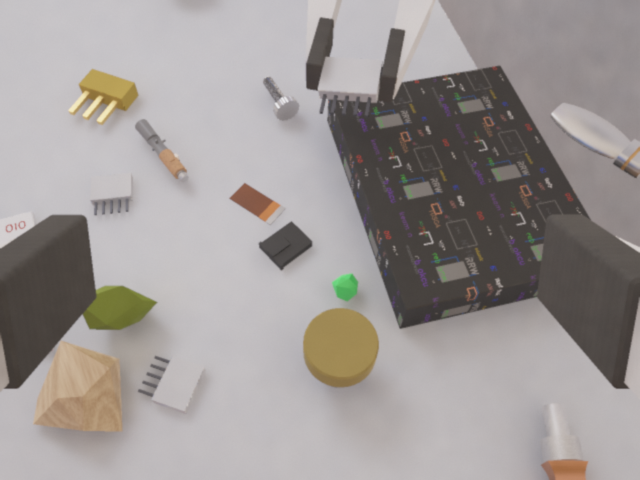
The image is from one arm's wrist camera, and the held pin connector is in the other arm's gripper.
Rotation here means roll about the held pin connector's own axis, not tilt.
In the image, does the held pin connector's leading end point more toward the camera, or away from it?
toward
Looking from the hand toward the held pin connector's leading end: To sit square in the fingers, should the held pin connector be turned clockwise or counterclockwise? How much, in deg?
counterclockwise, 7°
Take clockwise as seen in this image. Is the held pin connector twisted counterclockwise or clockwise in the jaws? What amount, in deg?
counterclockwise, 7°
